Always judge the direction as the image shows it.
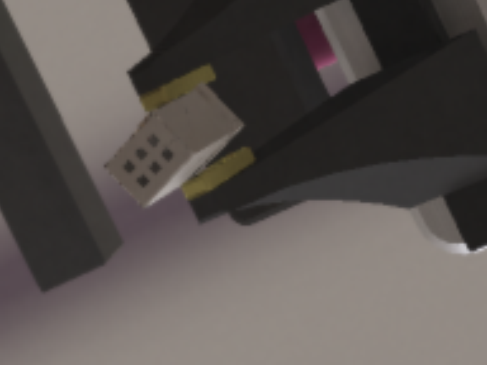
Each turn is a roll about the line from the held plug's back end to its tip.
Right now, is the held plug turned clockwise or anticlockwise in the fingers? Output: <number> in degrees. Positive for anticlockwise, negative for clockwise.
20
